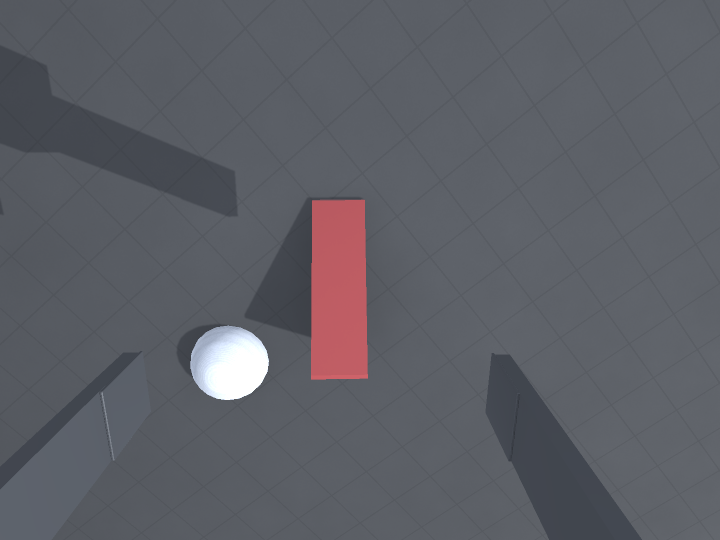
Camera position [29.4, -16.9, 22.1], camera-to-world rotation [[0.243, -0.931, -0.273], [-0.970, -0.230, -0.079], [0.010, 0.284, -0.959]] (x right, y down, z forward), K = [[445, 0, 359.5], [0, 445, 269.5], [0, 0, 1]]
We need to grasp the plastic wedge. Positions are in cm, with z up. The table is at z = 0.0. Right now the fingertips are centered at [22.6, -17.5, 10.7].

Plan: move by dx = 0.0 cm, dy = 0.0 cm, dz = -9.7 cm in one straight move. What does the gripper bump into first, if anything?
Nothing

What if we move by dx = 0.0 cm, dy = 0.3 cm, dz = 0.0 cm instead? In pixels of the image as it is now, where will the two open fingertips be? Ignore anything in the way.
[136, 379] and [478, 381]

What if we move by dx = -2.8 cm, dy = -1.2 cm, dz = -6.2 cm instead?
[229, 368] and [453, 369]

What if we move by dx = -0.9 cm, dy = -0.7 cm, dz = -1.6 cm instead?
[189, 383] and [487, 384]

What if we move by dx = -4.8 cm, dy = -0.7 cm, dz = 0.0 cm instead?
[152, 516] and [461, 516]

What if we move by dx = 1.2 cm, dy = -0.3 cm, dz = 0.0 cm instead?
[164, 347] and [513, 349]

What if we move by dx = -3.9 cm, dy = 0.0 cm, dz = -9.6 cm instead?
[222, 348] and [411, 349]

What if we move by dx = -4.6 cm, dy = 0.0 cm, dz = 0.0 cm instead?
[130, 508] and [441, 508]
